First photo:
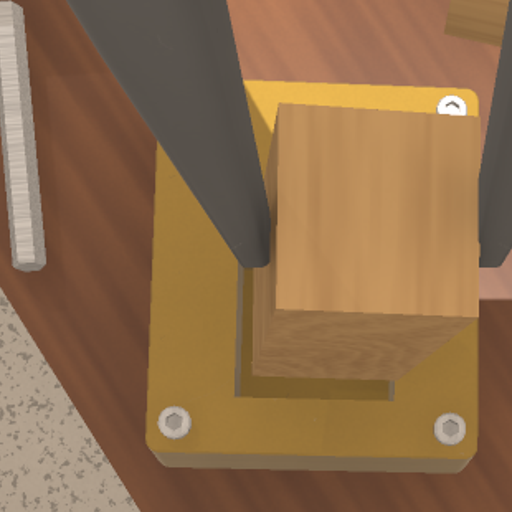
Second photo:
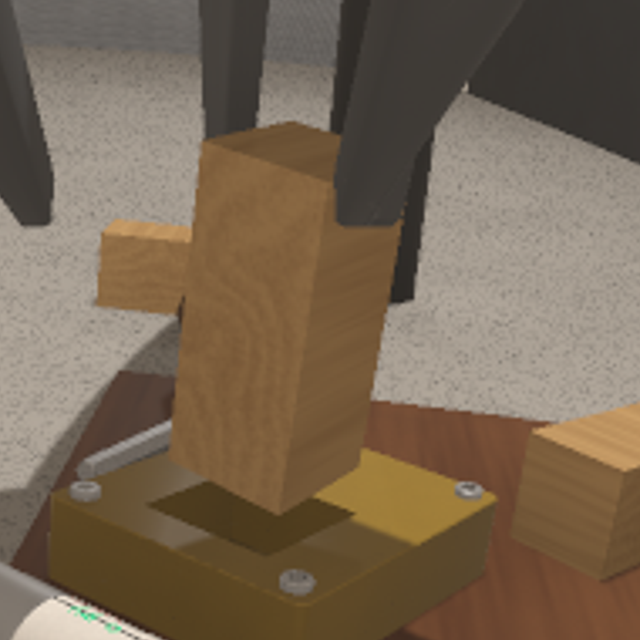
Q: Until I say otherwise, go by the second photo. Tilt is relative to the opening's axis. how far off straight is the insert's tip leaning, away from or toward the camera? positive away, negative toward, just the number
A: +8°
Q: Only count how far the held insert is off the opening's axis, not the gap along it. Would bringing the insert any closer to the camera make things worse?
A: Yes
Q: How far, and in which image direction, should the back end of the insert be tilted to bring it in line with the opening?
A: 2° to the left
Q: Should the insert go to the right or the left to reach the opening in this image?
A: The left
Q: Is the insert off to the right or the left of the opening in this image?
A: The right
